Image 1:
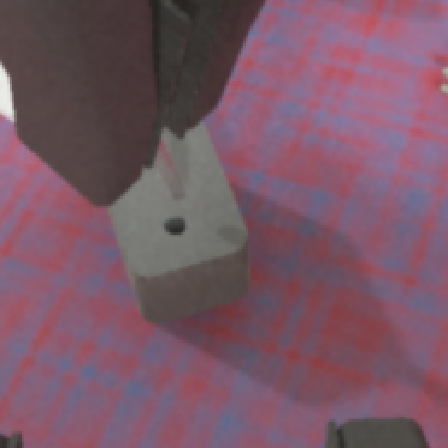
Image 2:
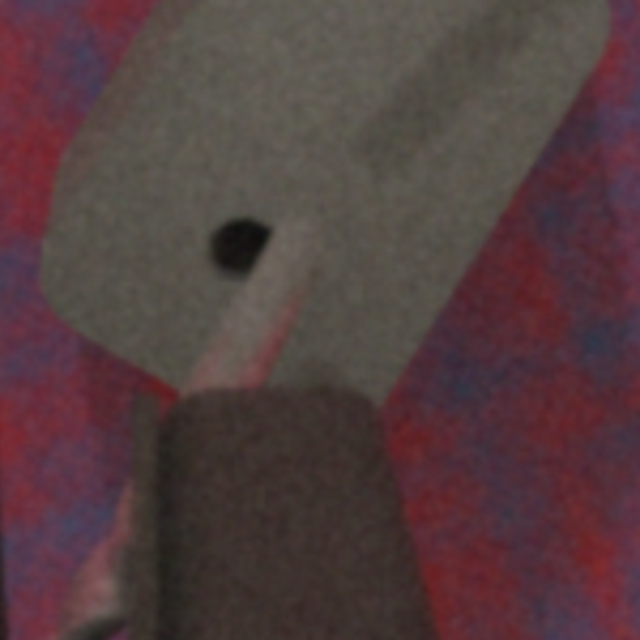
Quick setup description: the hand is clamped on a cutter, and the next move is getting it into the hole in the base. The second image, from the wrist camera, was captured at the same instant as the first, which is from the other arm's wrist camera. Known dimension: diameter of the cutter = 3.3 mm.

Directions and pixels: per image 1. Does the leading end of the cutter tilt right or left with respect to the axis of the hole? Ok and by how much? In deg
Right, 8°
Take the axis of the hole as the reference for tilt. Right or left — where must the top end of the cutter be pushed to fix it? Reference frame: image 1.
It must be pushed to the right.
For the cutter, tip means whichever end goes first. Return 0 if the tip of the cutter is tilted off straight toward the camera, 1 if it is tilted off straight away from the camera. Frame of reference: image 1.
1
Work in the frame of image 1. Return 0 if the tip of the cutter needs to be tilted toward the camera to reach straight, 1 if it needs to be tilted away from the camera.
0
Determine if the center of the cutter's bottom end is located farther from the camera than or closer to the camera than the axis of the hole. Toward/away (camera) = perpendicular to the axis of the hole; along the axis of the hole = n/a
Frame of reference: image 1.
Farther
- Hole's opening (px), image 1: x=176, y=225
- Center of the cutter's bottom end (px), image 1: x=177, y=192
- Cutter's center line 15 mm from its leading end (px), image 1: x=159, y=158
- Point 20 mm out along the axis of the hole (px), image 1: x=165, y=154
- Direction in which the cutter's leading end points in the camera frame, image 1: [0.12, 0.42, 0.90]
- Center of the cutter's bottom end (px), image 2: x=302, y=244
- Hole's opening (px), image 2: x=243, y=252
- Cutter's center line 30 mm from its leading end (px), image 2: x=153, y=515
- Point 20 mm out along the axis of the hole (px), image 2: x=250, y=385
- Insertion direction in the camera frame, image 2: [-0.03, -0.10, 0.99]
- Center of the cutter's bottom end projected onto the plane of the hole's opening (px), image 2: x=298, y=217
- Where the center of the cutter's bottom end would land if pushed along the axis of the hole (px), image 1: x=179, y=208
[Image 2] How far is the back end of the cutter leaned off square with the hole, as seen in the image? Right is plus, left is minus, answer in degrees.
-15°
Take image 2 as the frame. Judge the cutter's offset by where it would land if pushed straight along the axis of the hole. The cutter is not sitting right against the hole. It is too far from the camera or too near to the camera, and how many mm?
Too near to the camera, by 1.7 mm.
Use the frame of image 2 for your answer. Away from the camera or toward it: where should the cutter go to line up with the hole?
Away from it
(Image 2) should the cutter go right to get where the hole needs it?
no
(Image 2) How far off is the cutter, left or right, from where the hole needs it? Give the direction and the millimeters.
3.2 mm right
